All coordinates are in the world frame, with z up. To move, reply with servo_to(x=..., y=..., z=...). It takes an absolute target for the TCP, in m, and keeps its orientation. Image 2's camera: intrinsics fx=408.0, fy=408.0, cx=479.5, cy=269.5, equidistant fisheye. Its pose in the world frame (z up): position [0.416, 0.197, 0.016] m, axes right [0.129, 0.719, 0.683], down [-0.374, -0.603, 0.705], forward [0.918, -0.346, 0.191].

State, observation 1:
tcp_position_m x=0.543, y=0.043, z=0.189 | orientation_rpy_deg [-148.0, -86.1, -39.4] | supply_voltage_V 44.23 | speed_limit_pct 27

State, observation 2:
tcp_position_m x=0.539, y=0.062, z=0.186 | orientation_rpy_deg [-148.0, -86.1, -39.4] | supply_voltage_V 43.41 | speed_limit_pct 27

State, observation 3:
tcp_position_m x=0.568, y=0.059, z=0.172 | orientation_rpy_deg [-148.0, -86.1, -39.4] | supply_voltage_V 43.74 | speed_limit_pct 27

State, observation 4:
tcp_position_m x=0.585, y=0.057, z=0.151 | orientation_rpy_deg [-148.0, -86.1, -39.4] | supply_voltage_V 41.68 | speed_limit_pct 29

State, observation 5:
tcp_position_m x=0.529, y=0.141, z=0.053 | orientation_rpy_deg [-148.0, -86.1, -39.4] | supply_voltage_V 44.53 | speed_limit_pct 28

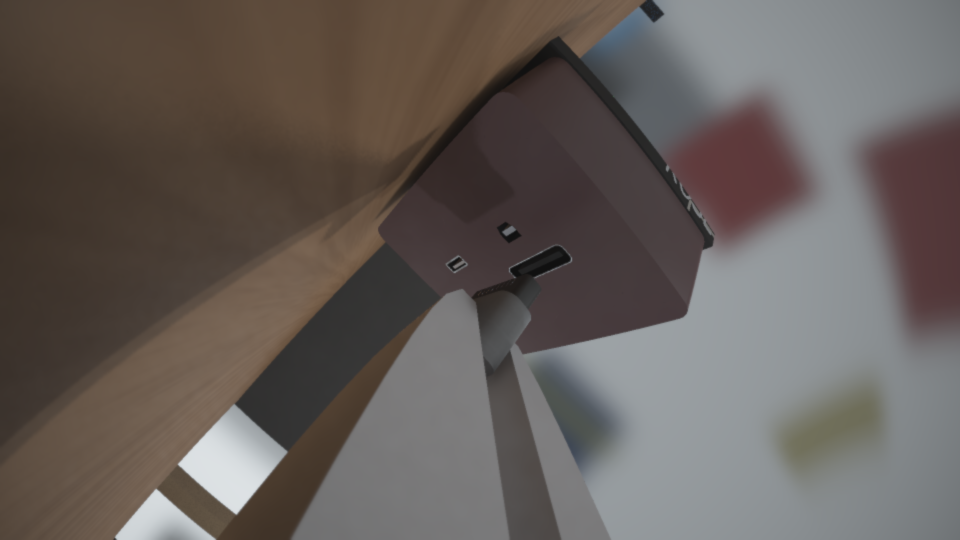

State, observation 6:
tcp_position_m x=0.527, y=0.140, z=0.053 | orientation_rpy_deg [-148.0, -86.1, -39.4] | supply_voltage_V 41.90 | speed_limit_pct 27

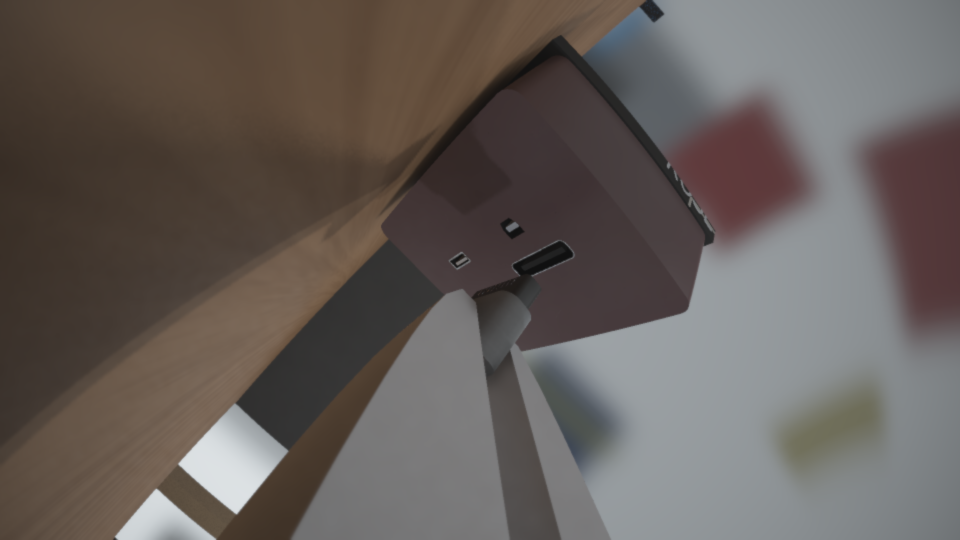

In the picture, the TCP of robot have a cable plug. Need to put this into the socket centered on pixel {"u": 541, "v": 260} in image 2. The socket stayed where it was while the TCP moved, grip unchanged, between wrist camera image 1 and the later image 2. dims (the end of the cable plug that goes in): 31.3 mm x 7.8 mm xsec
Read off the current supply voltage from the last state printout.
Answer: 41.90 V
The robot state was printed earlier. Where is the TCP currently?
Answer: x=0.527, y=0.140, z=0.053
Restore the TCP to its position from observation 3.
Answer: servo_to(x=0.568, y=0.059, z=0.172)
